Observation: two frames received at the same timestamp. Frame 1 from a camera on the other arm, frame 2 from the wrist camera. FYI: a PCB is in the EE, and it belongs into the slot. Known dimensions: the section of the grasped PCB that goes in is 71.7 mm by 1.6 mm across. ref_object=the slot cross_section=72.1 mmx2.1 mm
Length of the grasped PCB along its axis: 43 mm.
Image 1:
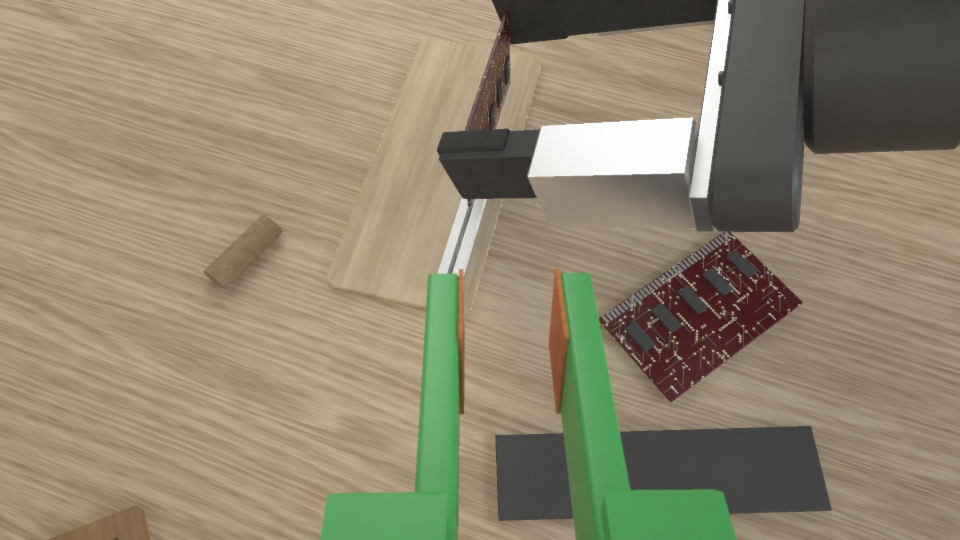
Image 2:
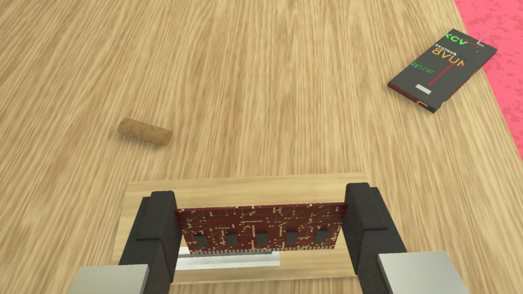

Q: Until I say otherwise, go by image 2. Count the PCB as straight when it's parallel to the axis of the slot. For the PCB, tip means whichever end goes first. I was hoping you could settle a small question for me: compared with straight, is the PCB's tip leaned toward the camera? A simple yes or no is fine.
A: Yes
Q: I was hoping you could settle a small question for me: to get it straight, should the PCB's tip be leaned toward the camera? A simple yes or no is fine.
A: No
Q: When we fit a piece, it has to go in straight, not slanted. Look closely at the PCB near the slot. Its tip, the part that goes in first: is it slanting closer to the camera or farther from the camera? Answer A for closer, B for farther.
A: A
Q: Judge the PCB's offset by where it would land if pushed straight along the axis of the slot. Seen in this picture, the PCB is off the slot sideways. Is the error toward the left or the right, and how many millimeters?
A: Toward the right, 30.4 mm
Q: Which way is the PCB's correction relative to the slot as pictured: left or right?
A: Left
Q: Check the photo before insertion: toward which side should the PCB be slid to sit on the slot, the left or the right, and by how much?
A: The left, 30.4 mm
